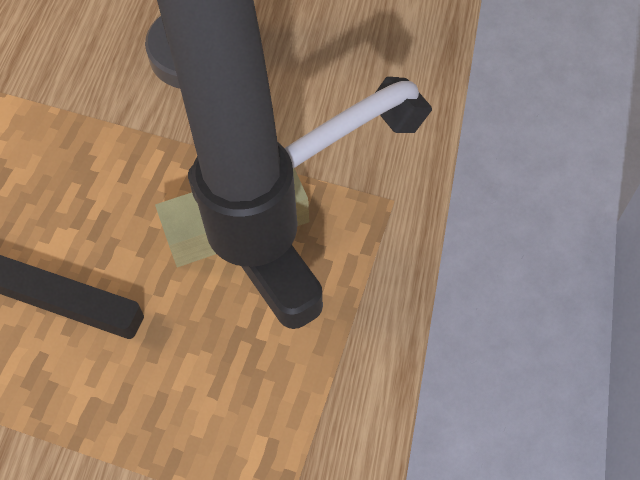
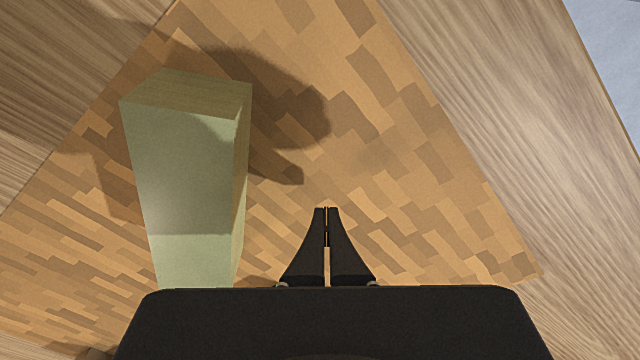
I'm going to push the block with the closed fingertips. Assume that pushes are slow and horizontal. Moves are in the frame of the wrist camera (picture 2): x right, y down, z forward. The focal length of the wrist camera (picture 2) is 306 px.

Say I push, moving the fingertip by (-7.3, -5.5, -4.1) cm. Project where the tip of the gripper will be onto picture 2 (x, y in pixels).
(145, 89)

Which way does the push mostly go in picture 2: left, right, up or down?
left

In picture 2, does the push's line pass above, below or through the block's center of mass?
Above it

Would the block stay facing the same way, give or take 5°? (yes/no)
no
